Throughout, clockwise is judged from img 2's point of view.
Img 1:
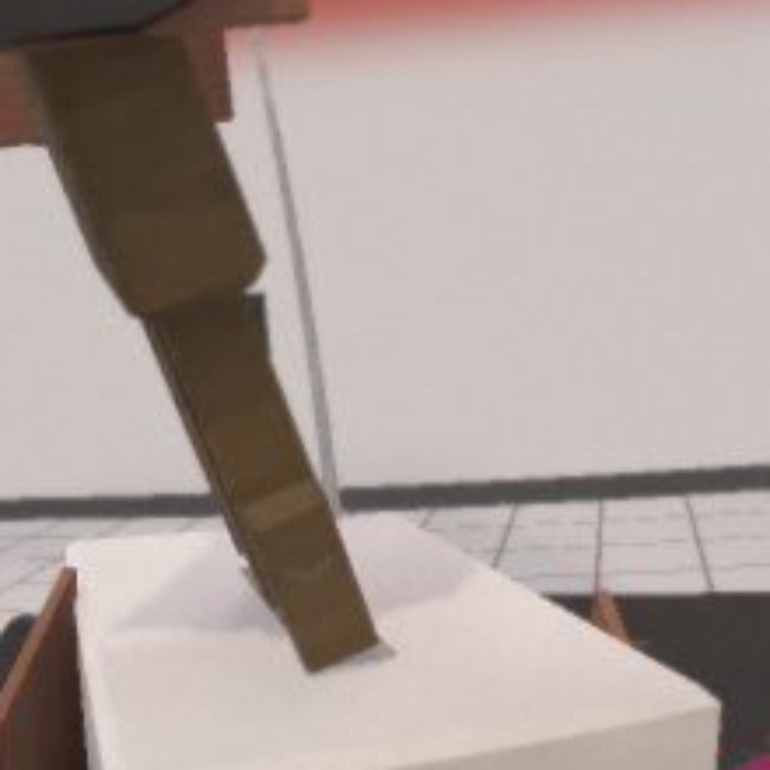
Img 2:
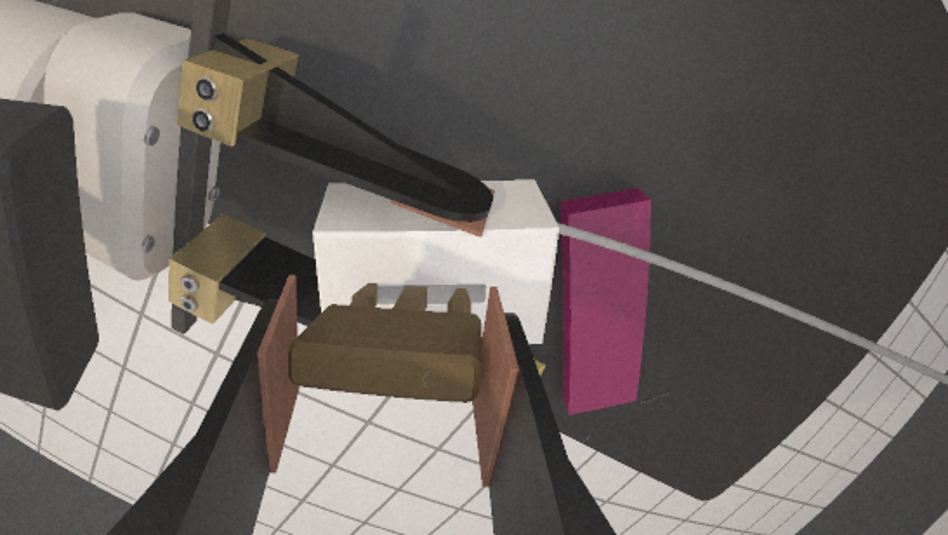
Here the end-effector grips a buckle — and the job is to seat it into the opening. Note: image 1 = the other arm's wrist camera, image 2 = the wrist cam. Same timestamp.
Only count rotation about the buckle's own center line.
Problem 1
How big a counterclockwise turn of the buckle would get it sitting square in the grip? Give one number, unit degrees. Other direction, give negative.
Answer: -1.6

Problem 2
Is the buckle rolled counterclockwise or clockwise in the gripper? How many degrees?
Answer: 1.6° counterclockwise
